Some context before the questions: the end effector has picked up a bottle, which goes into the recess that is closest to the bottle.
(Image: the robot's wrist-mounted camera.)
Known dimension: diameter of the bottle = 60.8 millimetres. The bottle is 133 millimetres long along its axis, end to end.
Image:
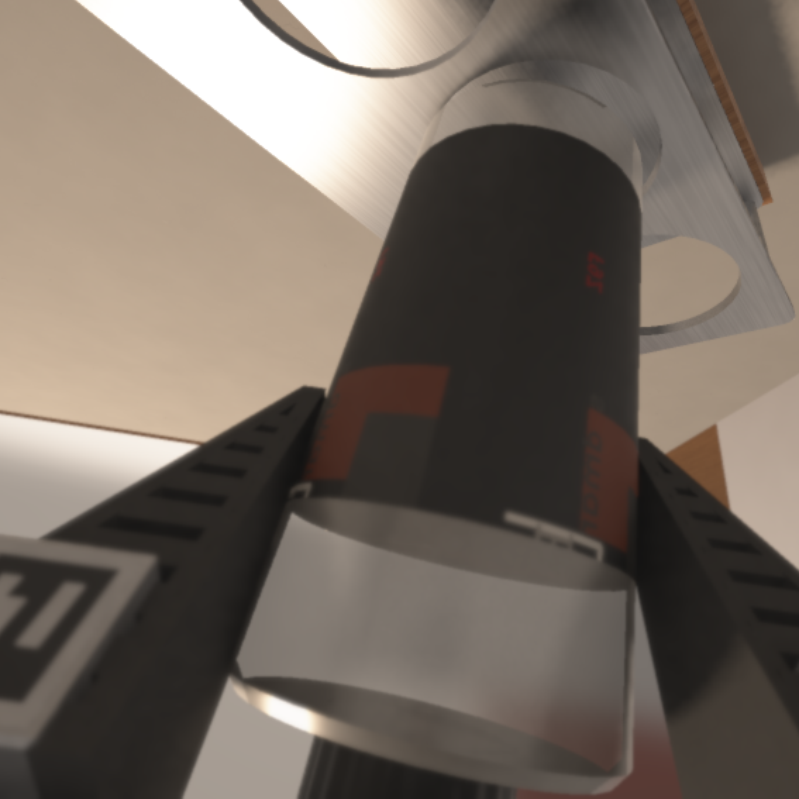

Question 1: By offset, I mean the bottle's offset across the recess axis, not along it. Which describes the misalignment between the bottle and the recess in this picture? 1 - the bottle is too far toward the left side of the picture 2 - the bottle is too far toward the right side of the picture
1
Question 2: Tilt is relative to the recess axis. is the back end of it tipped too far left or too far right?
left
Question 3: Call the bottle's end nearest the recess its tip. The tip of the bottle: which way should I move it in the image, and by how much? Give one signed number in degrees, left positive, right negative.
5°
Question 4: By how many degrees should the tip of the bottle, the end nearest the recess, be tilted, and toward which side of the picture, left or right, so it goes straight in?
5° to the left
